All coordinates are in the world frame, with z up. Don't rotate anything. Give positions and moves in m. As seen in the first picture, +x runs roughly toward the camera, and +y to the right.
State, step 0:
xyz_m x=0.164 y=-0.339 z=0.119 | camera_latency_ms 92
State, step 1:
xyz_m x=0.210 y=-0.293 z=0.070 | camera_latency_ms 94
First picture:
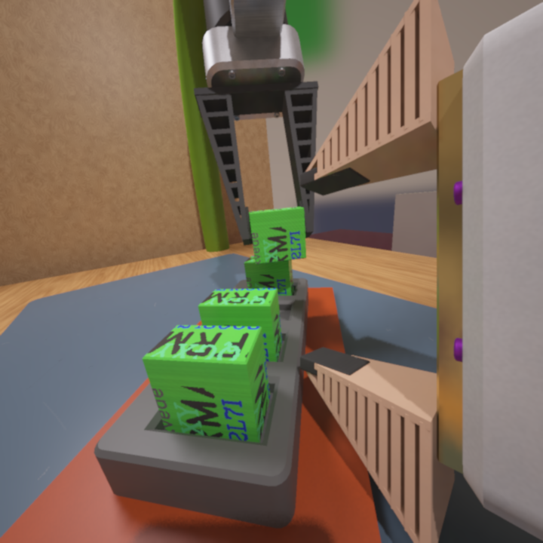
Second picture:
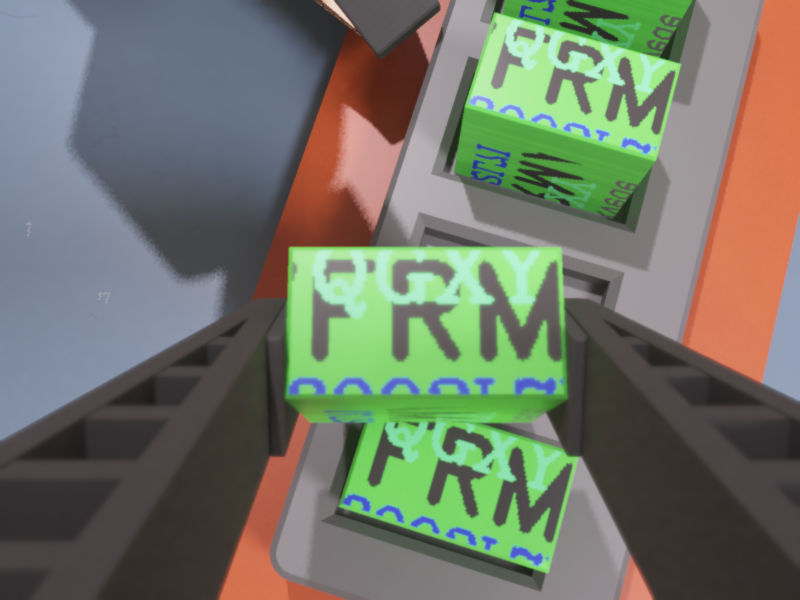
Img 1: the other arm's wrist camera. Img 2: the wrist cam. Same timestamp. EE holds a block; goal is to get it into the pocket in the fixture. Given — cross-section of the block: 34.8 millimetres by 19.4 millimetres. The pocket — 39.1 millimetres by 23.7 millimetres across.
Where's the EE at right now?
x=0.210 y=-0.293 z=0.070
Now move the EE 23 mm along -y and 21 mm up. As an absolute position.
x=0.210 y=-0.316 z=0.091
